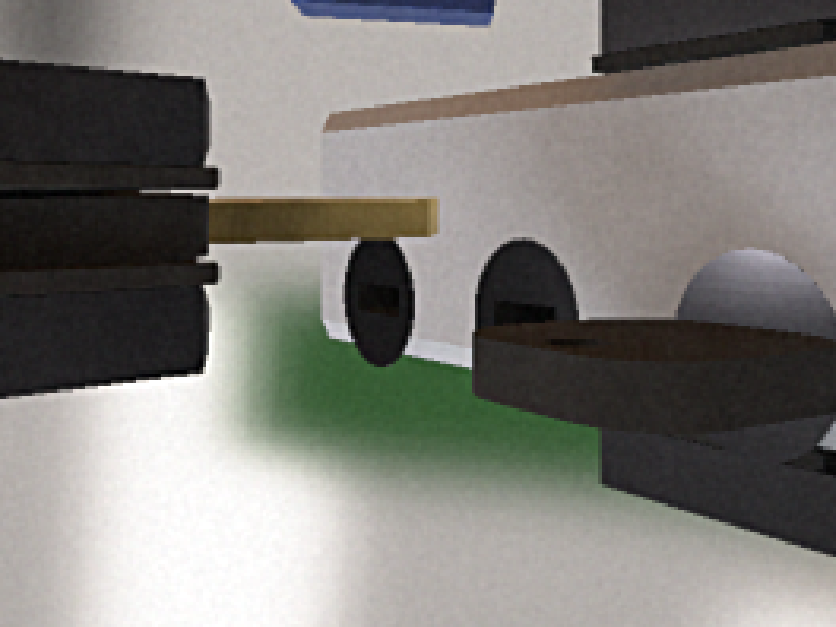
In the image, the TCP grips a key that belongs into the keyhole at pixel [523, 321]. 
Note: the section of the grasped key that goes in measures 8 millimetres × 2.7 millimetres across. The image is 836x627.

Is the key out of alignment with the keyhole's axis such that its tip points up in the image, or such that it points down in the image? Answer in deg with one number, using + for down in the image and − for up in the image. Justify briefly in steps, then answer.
Tip at (429, 215)
30 mm back along its center line: (43, 223)
If it were straight, that would be at (38, 219)
The difference has a component of 5.3 px down in the image
At about 15.8 px/mm, that's 5.3 / 15.8 = 0.3 mm
Its back end leans asin(0.3 / 30) = 1° that way, so its tip points up in the image
Final answer: -1
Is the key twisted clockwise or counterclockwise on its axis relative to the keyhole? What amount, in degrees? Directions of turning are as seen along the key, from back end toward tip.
Clockwise, 2 deg
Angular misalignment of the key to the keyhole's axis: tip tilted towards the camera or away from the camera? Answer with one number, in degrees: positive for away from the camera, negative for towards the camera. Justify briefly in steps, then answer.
Tip at (429, 215)
30 mm back along its center line: (43, 223)
If it were straight, that would be at (38, 219)
The difference has a component of 4.8 px towards the camera
At about 4.15 px/mm, that's 4.8 / 4.15 = 1.2 mm
Its back end leans asin(1.2 / 30) = 2° that way, so its tip points away from the camera
Final answer: 2
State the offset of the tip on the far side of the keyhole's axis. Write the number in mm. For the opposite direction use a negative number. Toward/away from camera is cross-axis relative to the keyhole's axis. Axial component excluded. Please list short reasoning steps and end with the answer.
Tip at (429, 215), keyhole at (523, 321)
Gap along the axis ≈ 11.0 mm
Pushed straight in, it lands at (539, 214)
Its miss has a component of 21.1 px towards the camera
Scale that way ≈ 7.6 px/mm
Offset = 21.1 / 7.6 = 2.8 mm
Final answer: -2.8
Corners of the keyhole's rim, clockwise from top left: (494, 299), (556, 307), (556, 344), (494, 333)
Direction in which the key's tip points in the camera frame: [0.83, -0.01, 0.55]
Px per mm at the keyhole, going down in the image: 11.9
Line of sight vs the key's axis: 54 deg
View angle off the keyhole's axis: 51 deg
